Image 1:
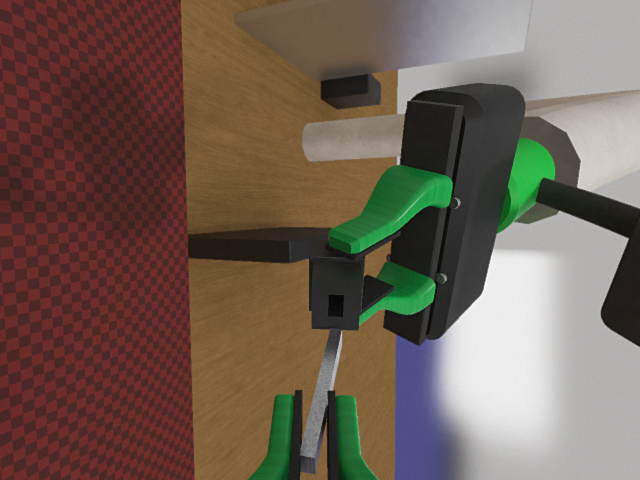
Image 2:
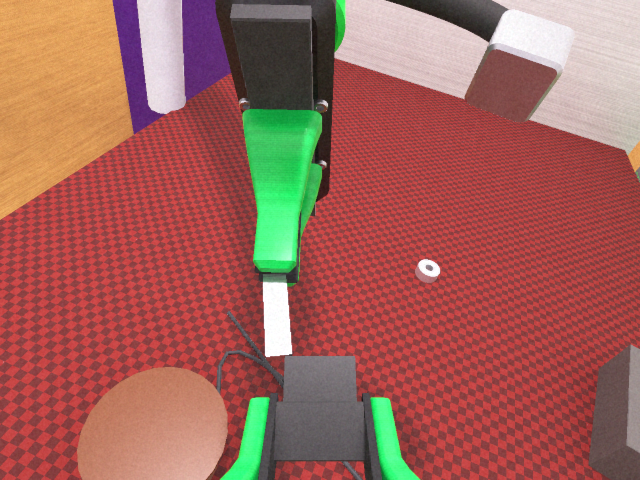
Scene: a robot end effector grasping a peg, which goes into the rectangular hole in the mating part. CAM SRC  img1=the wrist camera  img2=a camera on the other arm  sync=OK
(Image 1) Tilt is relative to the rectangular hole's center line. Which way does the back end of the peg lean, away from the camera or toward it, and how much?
Away from the camera, 6.3 degrees.
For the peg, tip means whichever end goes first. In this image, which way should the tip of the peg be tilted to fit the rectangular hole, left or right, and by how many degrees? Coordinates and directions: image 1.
Left, 9.2 degrees
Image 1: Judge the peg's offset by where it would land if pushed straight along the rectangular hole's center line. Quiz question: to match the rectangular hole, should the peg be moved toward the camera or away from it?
Toward it
